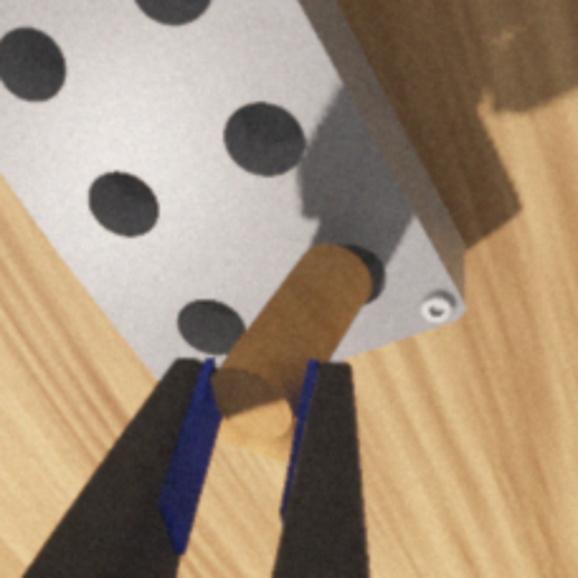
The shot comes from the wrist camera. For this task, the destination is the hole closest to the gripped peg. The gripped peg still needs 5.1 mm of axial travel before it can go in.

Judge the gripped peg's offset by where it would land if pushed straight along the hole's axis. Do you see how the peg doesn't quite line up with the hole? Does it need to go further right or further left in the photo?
It needs to go further right.
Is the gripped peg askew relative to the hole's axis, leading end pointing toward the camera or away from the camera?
toward
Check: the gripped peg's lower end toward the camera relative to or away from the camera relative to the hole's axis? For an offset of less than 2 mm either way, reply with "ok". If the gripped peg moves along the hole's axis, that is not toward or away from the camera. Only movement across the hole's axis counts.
toward
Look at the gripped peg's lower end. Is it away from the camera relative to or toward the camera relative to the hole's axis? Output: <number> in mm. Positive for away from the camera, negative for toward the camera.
-3.0
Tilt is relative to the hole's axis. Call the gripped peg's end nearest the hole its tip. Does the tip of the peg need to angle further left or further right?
Further left
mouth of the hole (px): x=348, y=276
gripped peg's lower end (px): x=334, y=277
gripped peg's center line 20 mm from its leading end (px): x=293, y=337
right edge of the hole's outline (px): x=386, y=283
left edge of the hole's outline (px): x=309, y=269
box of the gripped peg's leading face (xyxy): [299, 243, 371, 308]
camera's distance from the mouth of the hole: 18.8 cm
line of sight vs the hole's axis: 36°
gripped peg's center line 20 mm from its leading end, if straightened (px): x=322, y=340
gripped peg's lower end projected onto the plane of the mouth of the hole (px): x=337, y=262
